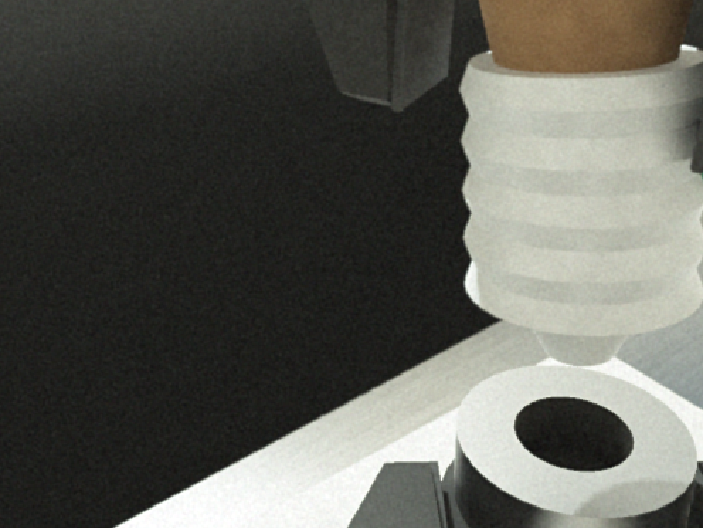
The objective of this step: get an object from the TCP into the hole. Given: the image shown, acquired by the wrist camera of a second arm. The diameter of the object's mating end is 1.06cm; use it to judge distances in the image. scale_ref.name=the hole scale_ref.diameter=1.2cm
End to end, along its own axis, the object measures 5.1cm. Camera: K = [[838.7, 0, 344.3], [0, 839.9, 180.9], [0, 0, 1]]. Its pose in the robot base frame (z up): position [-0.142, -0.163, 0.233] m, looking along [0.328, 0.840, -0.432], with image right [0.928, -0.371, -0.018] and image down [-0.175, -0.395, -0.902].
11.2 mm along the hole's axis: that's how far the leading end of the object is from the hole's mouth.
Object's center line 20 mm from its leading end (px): [582, 149]

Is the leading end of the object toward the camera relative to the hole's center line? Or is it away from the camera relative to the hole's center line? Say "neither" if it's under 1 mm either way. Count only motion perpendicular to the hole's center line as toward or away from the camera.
Toward

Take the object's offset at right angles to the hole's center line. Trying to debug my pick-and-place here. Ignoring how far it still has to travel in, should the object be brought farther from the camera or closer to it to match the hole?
Farther
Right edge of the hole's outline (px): [633, 442]
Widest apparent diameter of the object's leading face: 71 px
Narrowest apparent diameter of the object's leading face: 33 px

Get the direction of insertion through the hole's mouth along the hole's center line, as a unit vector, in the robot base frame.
[-0.03, -0.06, -1.00]
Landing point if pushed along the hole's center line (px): [569, 444]

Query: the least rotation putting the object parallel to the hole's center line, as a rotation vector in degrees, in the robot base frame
[6, 1, 0]

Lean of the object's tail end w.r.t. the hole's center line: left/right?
Left
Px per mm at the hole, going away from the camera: 6.0

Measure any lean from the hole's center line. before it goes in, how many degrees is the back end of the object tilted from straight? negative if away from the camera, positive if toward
-3°

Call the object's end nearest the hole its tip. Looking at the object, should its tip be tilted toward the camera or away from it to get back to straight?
away

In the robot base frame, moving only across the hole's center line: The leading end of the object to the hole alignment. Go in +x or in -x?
+x
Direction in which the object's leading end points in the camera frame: [0.07, 0.95, 0.29]
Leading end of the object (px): [579, 349]
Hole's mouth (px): [573, 431]
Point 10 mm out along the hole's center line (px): [581, 349]
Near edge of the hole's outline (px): [569, 470]
